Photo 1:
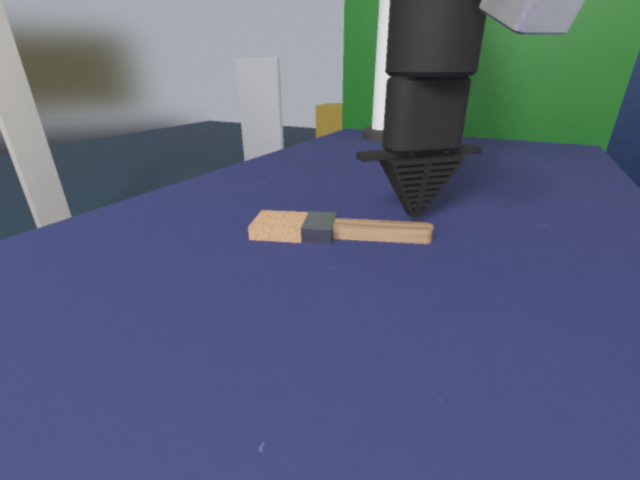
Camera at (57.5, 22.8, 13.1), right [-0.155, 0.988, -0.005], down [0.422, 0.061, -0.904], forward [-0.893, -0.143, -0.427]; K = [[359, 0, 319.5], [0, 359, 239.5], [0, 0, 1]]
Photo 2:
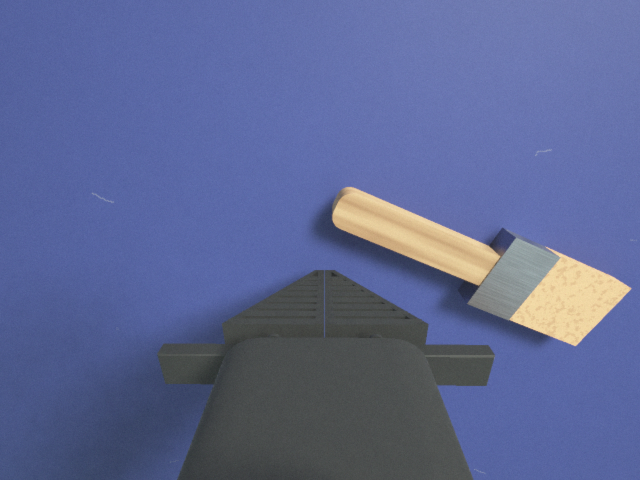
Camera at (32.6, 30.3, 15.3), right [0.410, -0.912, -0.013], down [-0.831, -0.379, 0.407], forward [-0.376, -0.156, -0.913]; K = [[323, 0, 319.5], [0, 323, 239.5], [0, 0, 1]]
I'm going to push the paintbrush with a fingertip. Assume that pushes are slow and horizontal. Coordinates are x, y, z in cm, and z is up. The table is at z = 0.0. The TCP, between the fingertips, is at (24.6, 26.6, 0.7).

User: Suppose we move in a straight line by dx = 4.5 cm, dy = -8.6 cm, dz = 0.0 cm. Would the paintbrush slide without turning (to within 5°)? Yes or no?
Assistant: Yes
